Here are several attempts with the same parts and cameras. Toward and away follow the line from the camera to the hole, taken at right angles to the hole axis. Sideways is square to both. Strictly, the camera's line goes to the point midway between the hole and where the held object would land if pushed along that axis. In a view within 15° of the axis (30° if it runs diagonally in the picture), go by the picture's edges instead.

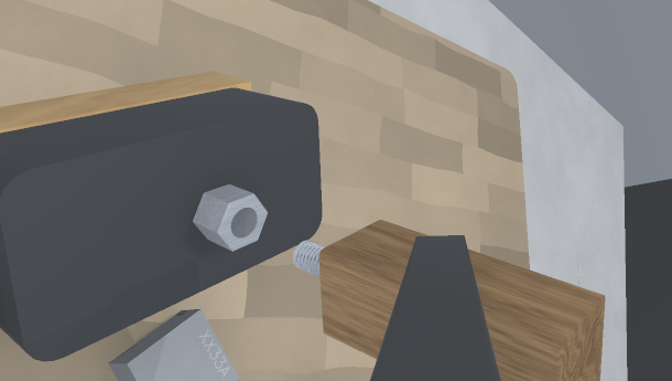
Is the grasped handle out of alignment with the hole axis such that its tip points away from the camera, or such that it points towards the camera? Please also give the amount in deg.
away, 1°

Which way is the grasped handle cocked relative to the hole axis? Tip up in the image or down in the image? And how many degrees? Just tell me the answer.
down, 1°
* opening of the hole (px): (244, 222)

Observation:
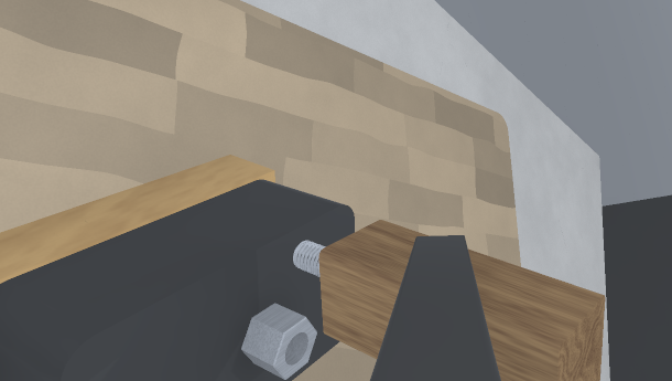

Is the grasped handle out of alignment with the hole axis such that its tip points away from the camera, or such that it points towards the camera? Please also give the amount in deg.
away, 6°

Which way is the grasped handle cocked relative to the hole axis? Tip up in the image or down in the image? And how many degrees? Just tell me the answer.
up, 1°
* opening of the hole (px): (296, 348)

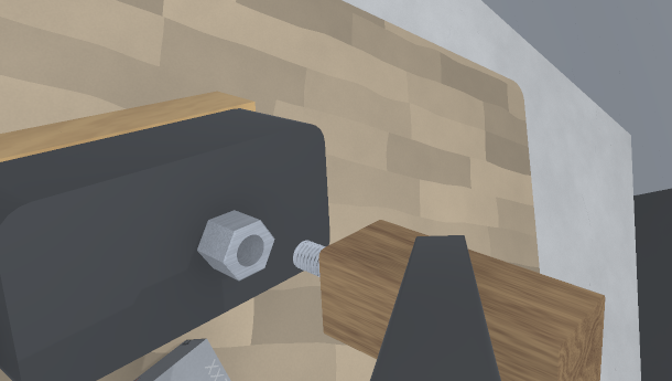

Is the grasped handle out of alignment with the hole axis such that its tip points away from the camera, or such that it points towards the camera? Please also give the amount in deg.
0°

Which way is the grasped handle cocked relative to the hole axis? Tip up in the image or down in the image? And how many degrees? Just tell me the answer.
0°
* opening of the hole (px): (250, 250)

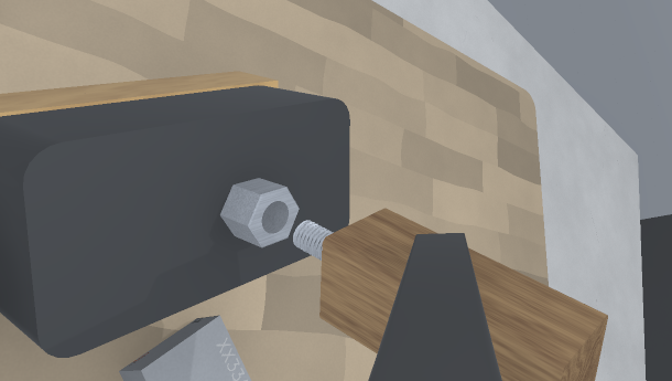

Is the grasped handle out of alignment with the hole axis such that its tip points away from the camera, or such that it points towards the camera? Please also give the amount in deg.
towards, 4°

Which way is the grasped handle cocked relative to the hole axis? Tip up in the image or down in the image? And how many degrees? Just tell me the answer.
up, 6°
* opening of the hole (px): (275, 217)
